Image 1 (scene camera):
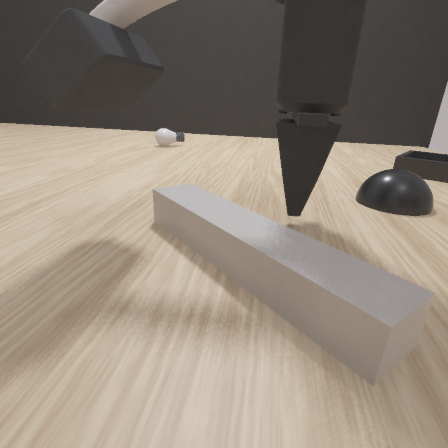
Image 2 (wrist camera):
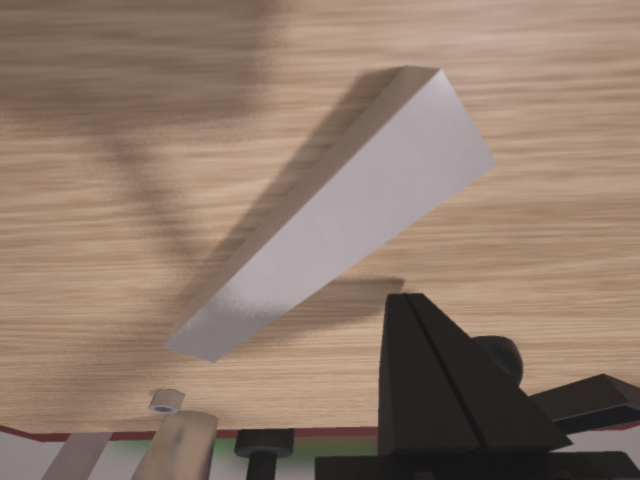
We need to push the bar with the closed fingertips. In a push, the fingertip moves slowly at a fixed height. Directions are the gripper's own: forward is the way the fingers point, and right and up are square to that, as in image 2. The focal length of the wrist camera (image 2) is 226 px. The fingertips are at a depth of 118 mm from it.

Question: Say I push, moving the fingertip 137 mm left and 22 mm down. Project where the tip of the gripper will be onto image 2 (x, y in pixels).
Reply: (160, 325)

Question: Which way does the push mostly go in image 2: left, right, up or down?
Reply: left

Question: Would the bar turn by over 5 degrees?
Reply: Yes

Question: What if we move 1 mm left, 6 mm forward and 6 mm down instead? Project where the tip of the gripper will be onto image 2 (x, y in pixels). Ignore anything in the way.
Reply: (395, 294)

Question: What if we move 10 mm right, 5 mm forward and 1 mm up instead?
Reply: (419, 287)
